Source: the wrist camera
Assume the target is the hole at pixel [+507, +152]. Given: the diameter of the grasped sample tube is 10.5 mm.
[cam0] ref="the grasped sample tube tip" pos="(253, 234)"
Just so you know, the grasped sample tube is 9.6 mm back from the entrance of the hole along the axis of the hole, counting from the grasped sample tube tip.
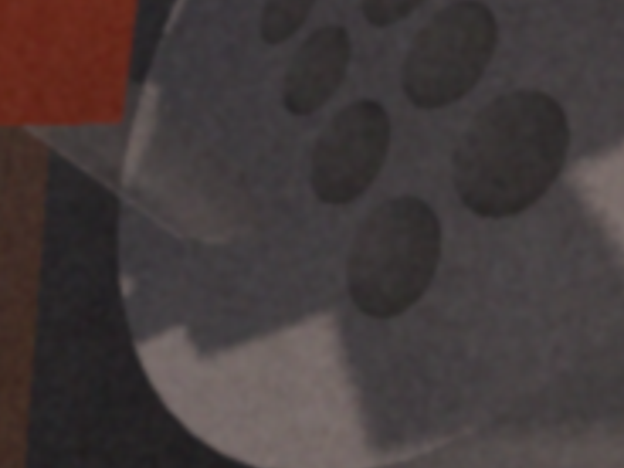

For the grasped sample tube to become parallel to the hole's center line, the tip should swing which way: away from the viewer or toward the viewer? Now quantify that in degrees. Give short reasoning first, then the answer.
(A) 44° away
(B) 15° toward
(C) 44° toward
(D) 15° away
If it were straight, the grasped sample tube would be seen about 58° from end-on
It's seen about 43° from end-on
Its back end leans 58 - 43 = 15° toward the viewer, so its tip points away from the viewer
Answer: B
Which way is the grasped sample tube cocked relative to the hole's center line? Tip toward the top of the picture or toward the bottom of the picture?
Down
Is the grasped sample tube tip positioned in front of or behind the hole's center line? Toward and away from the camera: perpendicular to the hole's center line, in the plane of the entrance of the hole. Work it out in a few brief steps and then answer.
Tip at (253, 234), hole at (507, 152)
Gap along the axis ≈ 9.6 mm
Pushed straight in, it lands at (320, 266)
Its miss has a component of 117.7 px away from the viewer
Scale that way ≈ 6.44 px/mm
Offset = 117.7 / 6.44 = 18.3 mm
Answer: Behind
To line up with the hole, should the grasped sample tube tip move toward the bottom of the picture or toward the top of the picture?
Up
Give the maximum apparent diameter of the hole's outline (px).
139 px
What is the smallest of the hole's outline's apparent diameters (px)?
103 px
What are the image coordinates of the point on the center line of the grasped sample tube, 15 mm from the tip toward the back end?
(171, 173)
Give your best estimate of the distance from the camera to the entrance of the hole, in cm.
11.2 cm
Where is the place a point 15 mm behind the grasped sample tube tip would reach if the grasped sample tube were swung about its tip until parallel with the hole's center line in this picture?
(142, 182)
